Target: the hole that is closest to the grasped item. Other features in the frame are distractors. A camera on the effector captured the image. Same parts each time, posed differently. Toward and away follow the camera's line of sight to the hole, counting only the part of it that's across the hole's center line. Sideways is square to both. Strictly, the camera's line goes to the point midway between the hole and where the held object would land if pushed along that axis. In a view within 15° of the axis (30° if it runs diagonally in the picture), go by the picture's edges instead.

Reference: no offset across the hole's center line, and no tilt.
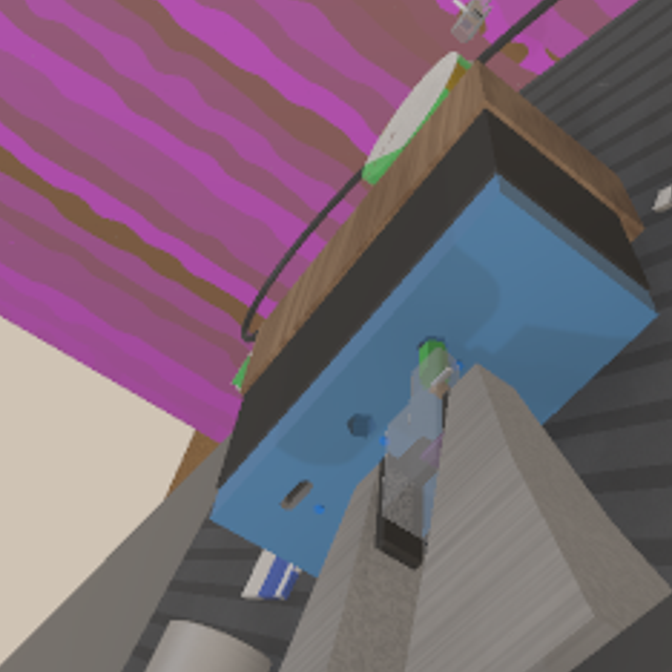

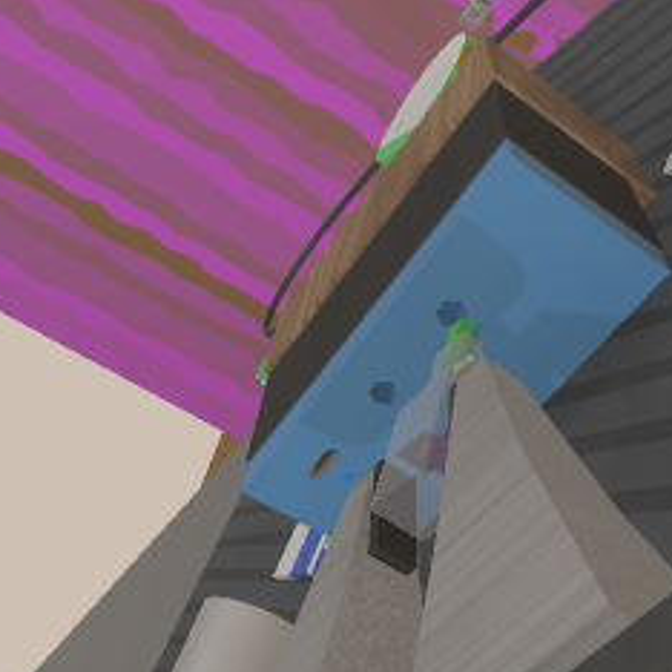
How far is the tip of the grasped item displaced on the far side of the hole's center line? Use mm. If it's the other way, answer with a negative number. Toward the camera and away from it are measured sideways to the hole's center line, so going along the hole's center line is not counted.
-1
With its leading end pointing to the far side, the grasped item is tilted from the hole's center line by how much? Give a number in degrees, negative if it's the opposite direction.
-8
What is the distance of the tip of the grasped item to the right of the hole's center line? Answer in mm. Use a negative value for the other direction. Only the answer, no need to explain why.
2
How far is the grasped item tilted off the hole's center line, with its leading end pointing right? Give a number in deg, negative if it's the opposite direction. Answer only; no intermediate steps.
11
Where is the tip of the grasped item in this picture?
(465, 330)

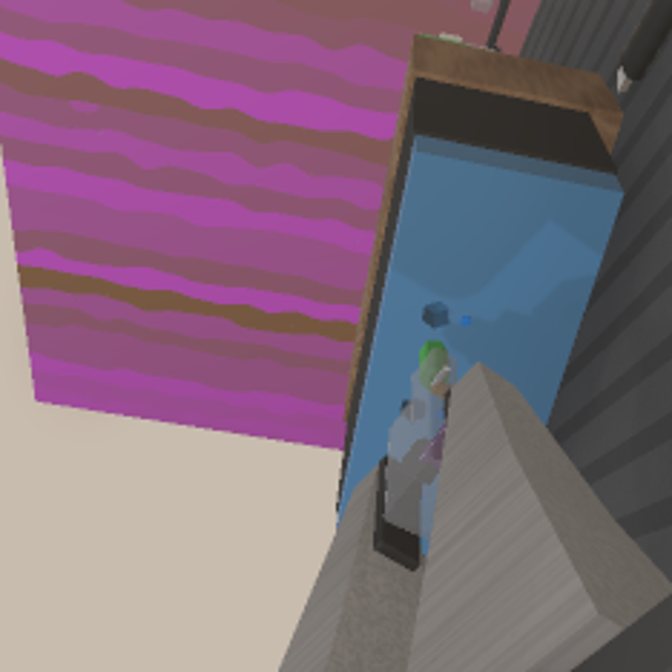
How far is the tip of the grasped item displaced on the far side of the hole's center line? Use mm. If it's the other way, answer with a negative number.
2
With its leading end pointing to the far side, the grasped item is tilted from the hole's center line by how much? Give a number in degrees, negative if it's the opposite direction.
0
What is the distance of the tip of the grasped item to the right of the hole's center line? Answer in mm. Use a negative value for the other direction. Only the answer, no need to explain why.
-1
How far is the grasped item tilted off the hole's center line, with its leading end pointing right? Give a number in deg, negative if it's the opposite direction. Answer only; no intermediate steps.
0
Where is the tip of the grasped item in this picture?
(433, 351)

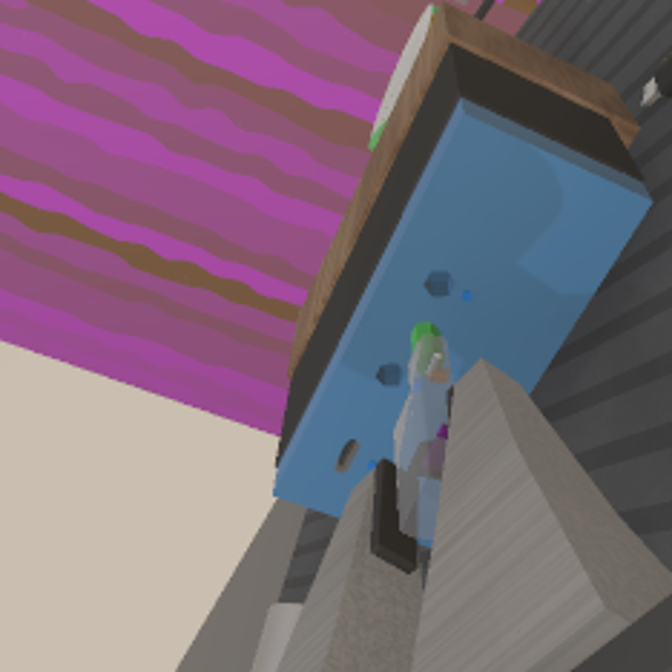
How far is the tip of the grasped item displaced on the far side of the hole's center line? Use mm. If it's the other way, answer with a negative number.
5
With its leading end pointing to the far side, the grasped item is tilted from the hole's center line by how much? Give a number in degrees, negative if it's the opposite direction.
-8
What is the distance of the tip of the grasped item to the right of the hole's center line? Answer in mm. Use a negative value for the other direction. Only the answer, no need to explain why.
-3
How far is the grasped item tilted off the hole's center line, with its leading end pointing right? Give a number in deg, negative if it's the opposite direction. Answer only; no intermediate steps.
-2
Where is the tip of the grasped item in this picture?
(425, 331)

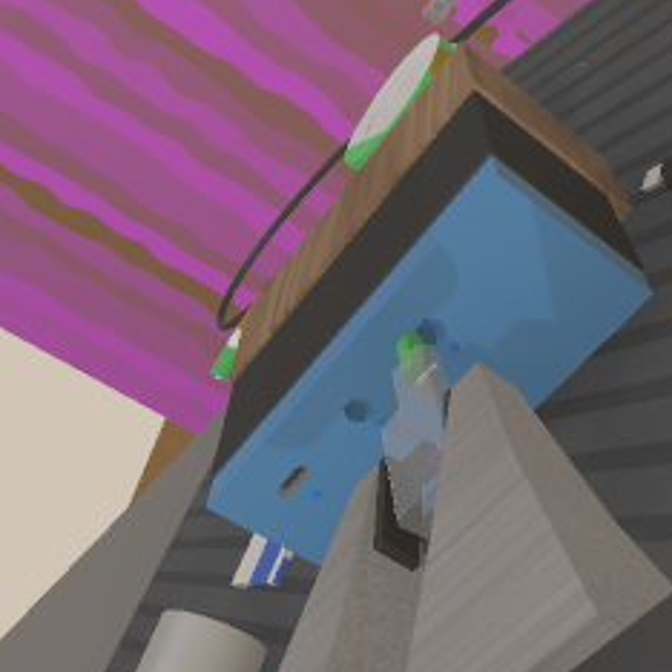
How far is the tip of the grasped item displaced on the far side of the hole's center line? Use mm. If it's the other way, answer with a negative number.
1
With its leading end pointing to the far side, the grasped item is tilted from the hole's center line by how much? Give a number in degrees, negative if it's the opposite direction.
-3
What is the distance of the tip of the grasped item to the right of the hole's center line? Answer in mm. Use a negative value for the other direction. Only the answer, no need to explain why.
-4
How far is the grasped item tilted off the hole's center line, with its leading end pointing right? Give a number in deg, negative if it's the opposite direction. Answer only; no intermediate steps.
-6
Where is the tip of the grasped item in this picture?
(410, 345)

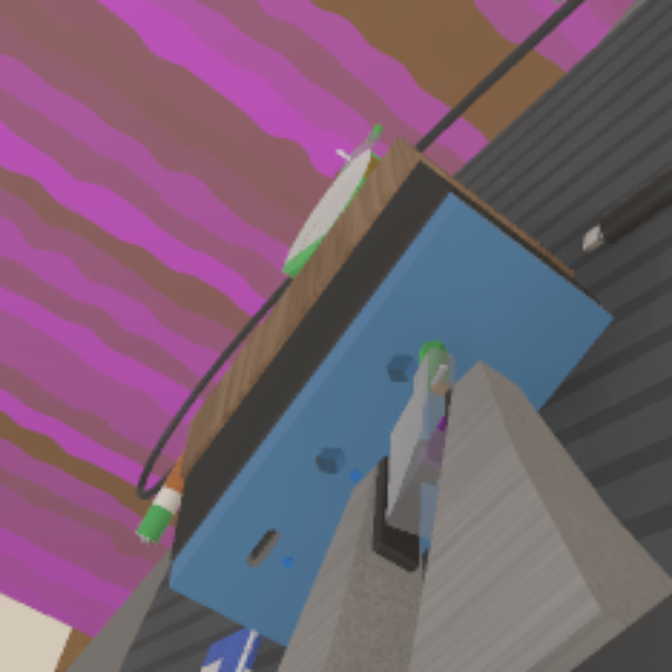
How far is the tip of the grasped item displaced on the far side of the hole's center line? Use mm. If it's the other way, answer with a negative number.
-1
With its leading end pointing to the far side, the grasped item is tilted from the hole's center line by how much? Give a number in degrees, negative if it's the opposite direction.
-8
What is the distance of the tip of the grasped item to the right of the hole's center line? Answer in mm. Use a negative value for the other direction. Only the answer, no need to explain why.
6
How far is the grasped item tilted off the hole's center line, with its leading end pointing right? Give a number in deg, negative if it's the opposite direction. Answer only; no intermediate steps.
13
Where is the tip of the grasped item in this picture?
(433, 351)
